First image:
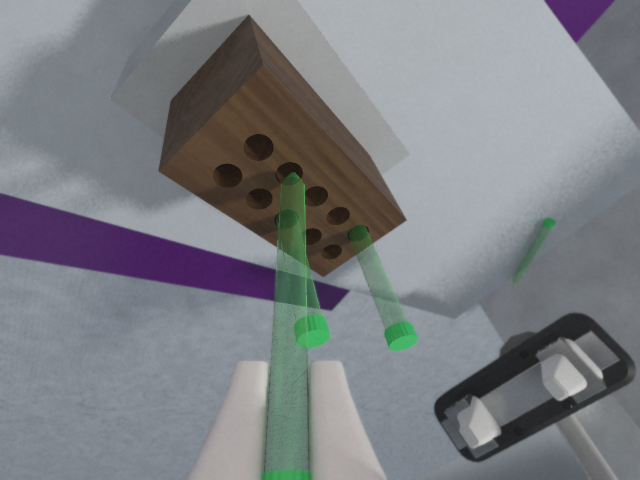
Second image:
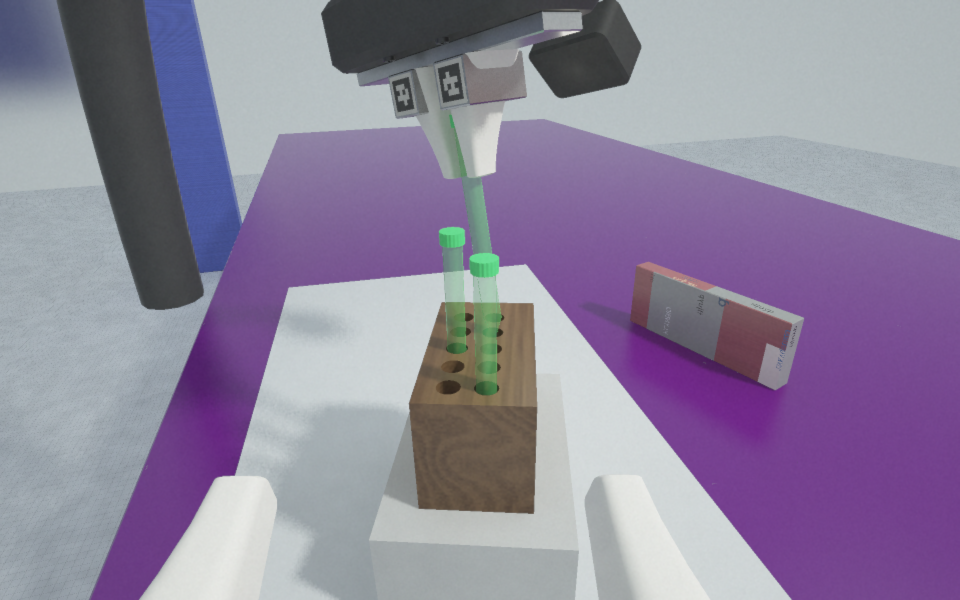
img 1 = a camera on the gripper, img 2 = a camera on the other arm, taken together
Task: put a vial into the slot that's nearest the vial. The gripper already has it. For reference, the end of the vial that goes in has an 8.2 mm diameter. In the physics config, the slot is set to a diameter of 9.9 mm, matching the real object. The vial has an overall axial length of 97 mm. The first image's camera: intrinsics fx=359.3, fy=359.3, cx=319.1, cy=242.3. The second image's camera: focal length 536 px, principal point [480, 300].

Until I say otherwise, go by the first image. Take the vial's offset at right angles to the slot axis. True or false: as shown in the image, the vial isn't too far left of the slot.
True
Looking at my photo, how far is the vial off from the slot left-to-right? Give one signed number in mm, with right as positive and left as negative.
+1 mm
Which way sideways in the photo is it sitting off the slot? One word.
right
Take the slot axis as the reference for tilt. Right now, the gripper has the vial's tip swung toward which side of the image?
Right
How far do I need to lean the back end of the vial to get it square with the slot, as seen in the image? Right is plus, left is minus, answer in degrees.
10°
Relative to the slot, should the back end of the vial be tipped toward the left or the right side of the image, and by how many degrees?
Toward the right side, 10 degrees
